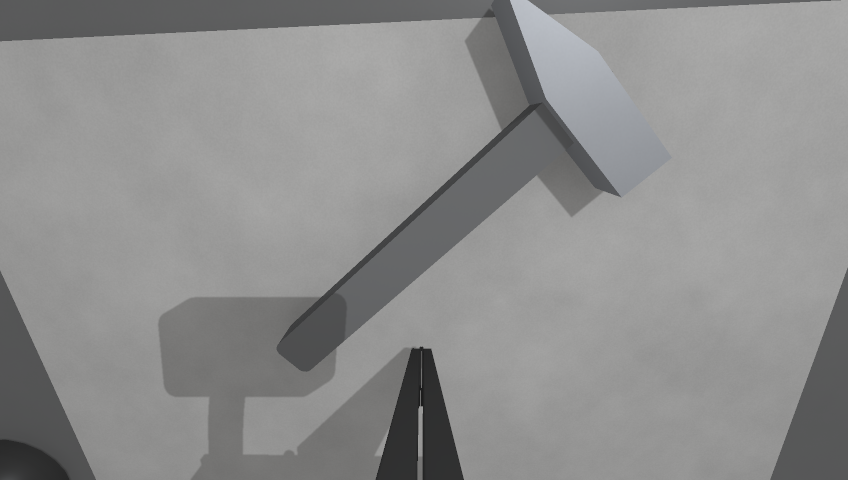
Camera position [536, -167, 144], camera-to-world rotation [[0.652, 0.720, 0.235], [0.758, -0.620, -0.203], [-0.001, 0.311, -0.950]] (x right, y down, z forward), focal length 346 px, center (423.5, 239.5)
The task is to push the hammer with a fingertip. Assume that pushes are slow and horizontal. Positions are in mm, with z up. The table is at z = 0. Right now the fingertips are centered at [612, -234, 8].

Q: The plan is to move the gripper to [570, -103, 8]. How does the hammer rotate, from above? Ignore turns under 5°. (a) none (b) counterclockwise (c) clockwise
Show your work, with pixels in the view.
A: The push goes from [421, 356] to [620, 78].
In the view, it goes mostly up.
The center of mass is at [560, 125].
The push's line passes right of the center of mass.
Pushing up, right of the center of mass, turns it counterclockwise.
Answer: b
